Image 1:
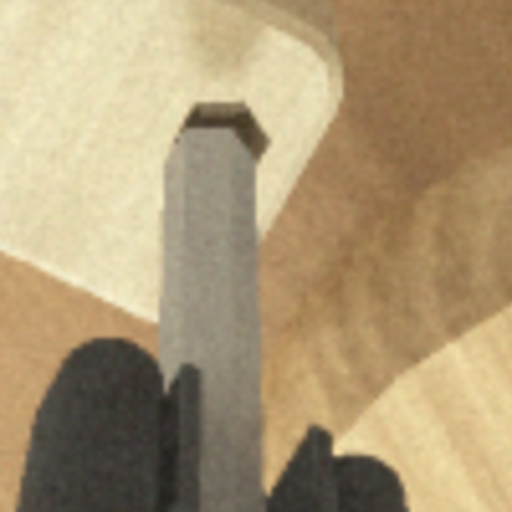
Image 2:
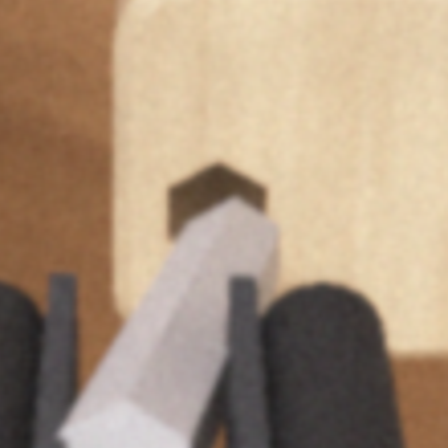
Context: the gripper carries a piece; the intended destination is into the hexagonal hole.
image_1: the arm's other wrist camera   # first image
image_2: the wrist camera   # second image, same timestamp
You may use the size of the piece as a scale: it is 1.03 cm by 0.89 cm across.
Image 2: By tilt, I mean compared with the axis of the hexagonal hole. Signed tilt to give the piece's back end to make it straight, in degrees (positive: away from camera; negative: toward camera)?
+14°
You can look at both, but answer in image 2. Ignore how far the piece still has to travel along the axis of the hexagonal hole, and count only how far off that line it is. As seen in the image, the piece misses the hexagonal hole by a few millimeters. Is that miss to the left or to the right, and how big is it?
To the right, 1.4 mm
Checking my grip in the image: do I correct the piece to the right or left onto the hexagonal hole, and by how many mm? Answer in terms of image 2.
Left, 1.4 mm
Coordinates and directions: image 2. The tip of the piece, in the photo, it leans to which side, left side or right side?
right
